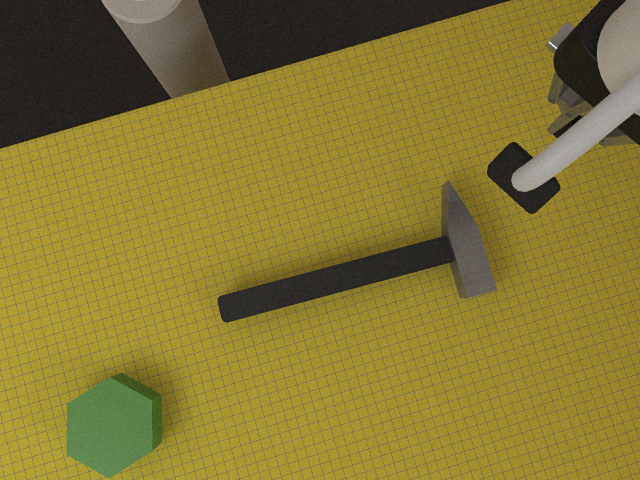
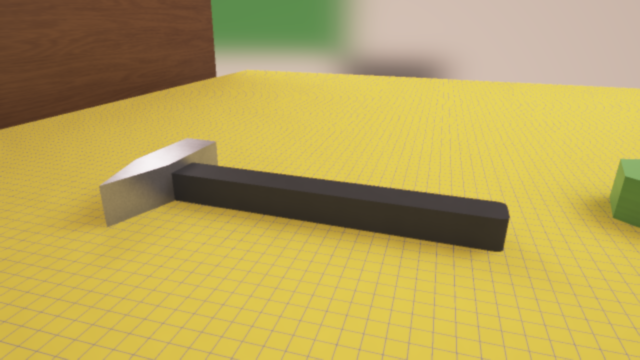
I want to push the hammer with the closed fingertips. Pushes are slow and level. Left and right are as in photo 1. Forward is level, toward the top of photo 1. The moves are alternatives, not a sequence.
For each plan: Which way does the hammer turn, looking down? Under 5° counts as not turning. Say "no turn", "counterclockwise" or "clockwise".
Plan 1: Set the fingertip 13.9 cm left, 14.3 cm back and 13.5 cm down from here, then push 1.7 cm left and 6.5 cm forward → clockwise
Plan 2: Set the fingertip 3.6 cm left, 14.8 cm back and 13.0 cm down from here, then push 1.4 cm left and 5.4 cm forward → no turn
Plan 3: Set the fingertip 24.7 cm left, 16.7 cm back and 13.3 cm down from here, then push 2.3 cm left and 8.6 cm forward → clockwise
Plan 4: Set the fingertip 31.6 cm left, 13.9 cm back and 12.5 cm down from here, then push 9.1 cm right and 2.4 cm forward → no turn
